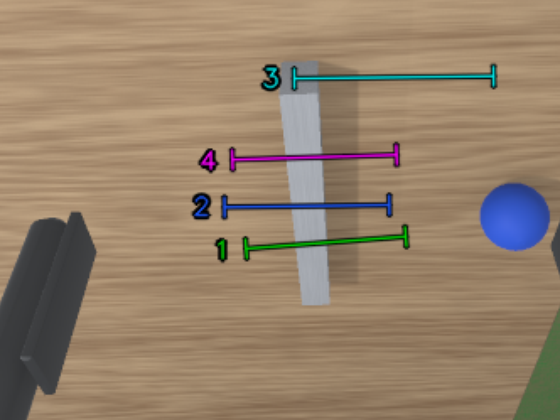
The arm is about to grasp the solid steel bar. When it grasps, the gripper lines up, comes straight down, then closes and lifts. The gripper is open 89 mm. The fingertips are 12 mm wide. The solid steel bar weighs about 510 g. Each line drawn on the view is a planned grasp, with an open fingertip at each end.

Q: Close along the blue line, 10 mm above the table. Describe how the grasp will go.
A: It's held firmly, and lifts cleanly.
